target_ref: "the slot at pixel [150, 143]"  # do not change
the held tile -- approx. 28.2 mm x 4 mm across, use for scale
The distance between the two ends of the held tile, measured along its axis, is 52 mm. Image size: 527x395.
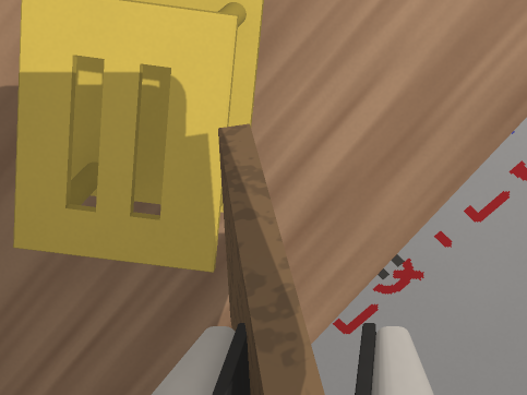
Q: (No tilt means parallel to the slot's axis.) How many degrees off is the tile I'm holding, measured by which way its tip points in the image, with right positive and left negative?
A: -20°

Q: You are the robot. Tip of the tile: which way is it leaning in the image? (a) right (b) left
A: b

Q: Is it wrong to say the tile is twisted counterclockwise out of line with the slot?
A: No

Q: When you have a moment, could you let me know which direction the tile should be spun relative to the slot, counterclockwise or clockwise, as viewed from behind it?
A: Clockwise

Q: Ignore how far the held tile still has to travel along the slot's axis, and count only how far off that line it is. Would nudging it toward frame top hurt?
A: Yes

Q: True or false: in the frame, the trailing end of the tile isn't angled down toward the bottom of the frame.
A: False

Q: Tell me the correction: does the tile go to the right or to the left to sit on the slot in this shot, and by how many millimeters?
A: To the left, 24.4 millimeters

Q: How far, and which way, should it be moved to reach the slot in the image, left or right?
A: 24.4 mm left

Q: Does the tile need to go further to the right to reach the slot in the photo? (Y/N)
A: N
